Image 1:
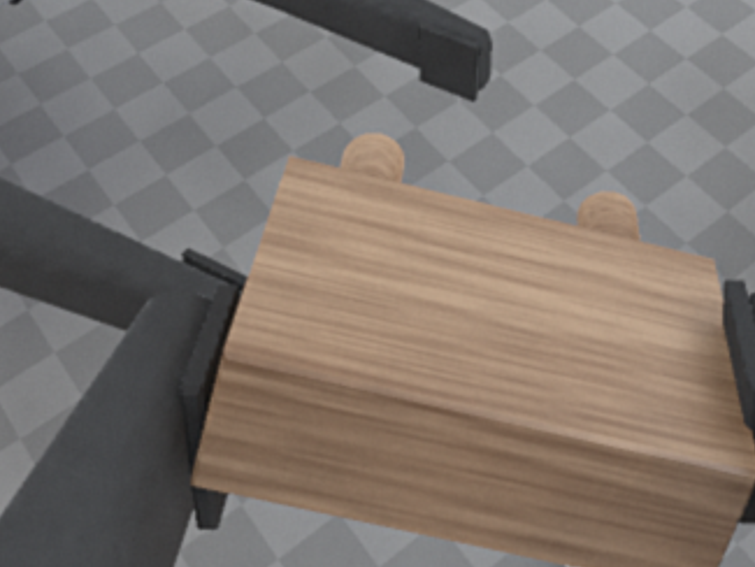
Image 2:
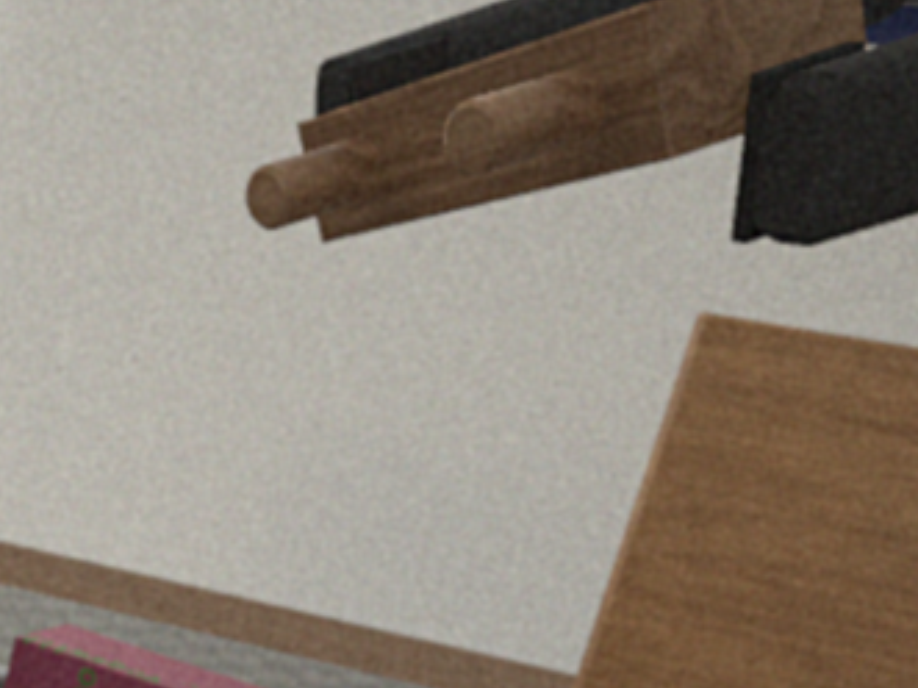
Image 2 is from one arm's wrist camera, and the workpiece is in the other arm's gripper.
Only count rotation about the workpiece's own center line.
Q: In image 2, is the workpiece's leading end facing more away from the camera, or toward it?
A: Toward
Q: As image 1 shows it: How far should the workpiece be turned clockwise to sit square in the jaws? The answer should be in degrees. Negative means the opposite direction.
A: -16
